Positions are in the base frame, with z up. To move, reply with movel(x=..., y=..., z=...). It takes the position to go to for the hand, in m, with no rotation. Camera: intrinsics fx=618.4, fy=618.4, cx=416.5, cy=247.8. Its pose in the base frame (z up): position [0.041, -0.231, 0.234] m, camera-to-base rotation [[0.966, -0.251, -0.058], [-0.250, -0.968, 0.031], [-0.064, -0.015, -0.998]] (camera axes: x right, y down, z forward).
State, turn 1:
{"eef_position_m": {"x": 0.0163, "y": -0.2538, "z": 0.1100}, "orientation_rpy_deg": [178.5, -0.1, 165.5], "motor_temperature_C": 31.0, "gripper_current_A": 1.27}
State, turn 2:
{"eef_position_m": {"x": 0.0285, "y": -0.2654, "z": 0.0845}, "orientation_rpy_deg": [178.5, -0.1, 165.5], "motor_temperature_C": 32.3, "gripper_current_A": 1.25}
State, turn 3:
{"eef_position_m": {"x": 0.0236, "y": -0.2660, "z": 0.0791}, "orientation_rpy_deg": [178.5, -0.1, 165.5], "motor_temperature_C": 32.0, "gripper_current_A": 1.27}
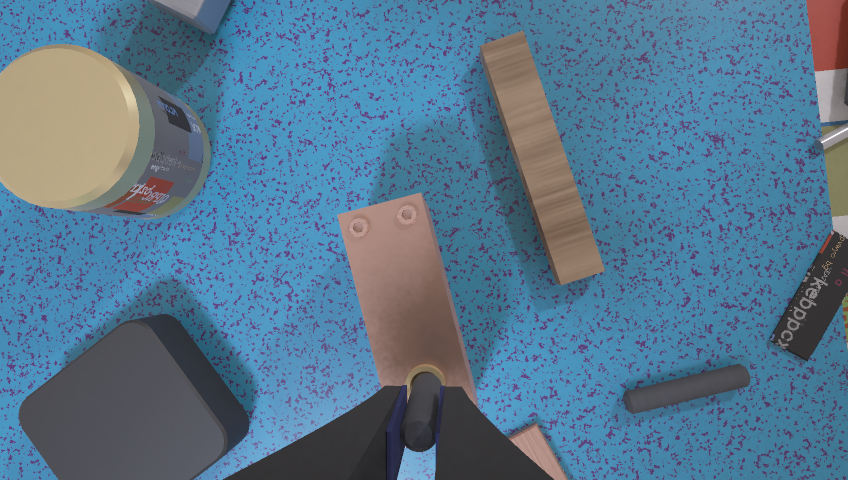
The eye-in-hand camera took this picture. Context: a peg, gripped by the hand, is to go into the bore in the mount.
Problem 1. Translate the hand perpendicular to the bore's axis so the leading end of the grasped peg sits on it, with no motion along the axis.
movel(x=0.0226, y=-0.2664, z=0.0791)

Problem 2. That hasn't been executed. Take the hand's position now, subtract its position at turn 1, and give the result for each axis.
{"x": 0.0073, "y": -0.0122, "z": -0.0309}
